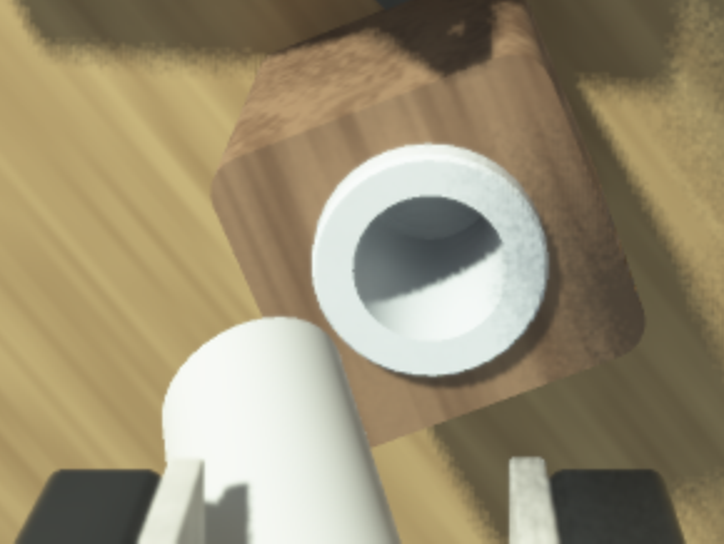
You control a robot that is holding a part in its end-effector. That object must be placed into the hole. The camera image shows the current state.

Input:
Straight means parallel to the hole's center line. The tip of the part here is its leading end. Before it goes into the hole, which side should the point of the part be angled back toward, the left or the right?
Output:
It should be angled back toward the right.
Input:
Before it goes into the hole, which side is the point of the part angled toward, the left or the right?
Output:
It's angled toward the left.
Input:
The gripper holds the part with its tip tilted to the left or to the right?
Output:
The tip is tilted to the left.
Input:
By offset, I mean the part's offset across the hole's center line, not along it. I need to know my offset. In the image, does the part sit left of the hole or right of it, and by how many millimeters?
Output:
Left of it, 14.3 mm
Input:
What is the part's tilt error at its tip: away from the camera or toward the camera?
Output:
The tip is off by 7° toward the camera.
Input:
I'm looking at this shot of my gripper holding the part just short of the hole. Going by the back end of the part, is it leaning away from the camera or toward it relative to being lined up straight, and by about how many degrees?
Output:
Away from the camera, 7°
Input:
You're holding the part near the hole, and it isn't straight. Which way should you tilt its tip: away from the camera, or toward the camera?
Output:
away
